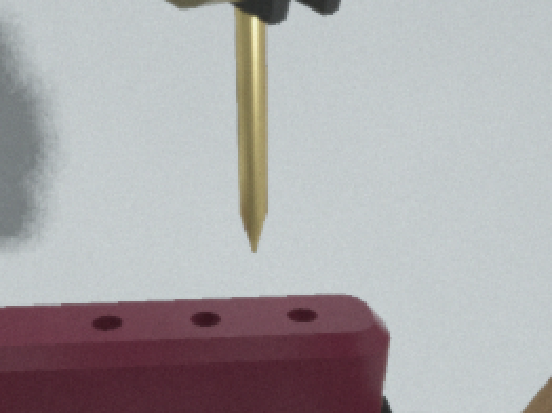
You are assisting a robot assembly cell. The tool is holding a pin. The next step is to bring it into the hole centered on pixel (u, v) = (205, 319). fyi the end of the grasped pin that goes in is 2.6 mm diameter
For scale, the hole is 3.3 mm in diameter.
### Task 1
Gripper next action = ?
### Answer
Tilt the pin's back end 2.0 degrees right and 2.1 degrees toward the camera, pivoting on its leading end. Shift the pin 5 mm left and 6 mm away from the camera. Then push it straight in.
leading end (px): (254, 252)
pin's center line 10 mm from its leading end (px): (252, 141)
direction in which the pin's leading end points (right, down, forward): [0.04, 0.85, 0.53]
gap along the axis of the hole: 10 mm
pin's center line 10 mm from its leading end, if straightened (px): (256, 142)
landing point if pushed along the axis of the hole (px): (251, 345)
